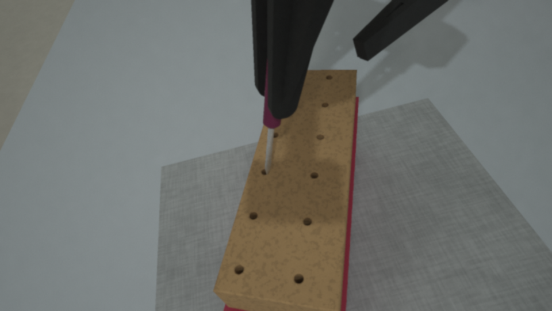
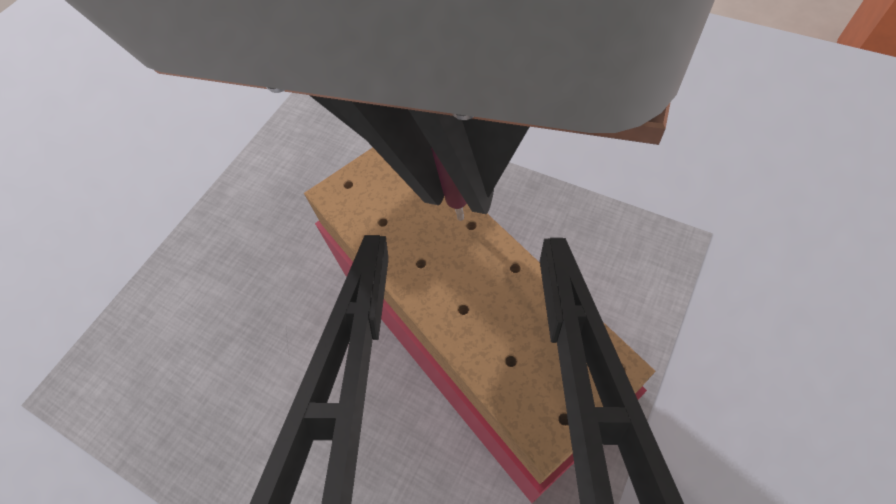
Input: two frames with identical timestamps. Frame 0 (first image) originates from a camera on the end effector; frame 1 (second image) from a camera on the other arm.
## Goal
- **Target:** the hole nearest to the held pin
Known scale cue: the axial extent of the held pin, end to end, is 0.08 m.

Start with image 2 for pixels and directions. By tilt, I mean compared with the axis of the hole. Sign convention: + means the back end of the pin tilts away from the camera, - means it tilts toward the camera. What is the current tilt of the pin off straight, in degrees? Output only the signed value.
-18
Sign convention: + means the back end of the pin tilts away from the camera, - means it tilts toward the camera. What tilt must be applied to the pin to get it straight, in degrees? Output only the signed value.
+18
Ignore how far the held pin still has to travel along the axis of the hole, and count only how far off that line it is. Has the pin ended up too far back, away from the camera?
Yes
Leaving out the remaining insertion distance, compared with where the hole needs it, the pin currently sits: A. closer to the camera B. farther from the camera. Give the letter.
B
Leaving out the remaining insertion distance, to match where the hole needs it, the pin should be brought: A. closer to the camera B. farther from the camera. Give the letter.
A
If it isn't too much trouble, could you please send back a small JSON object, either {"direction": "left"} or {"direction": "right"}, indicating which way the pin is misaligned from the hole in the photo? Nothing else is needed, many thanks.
{"direction": "left"}
